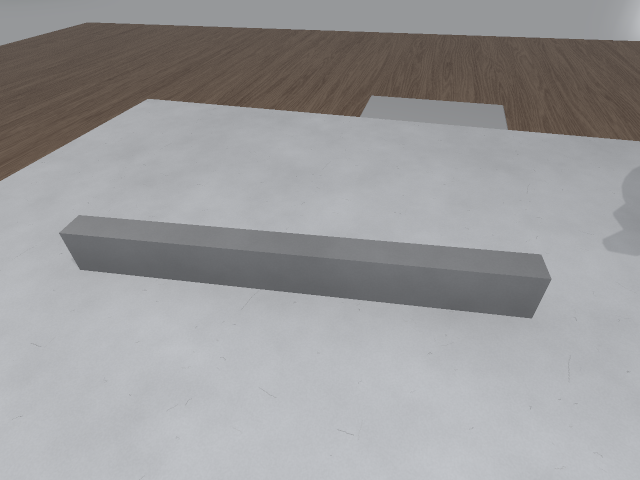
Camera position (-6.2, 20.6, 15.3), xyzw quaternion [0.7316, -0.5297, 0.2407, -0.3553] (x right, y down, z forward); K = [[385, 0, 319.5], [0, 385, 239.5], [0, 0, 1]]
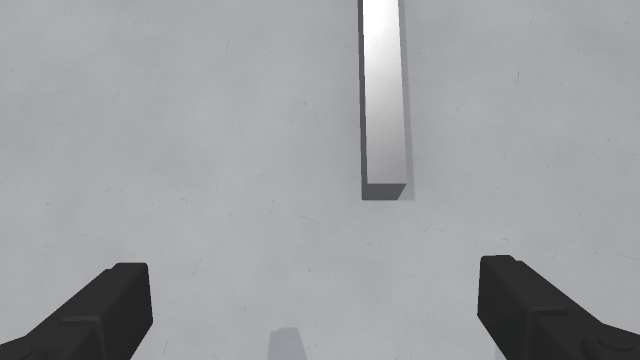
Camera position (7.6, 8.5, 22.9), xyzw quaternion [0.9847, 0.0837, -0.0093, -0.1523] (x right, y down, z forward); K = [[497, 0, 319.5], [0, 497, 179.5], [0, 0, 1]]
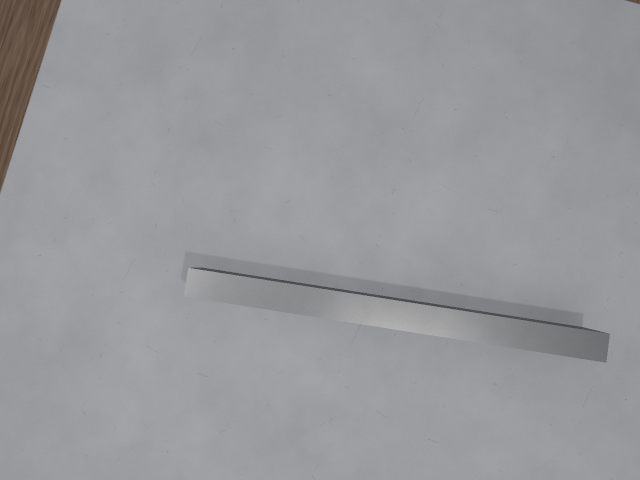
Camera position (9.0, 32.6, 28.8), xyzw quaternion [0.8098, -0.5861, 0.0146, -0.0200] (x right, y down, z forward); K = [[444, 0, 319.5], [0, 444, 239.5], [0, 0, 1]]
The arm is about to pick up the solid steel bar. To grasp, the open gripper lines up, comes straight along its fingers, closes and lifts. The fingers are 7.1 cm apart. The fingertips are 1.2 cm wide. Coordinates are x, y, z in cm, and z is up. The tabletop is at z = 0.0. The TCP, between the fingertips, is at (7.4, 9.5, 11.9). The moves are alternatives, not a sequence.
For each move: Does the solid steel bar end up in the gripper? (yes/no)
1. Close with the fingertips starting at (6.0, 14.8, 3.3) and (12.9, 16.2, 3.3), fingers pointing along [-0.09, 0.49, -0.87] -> no
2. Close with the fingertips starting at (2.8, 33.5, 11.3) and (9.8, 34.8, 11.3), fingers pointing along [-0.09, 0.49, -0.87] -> no
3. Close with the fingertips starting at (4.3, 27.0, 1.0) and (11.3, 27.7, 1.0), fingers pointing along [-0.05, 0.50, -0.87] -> yes
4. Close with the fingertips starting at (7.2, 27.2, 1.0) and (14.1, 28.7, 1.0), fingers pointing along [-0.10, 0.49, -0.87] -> no
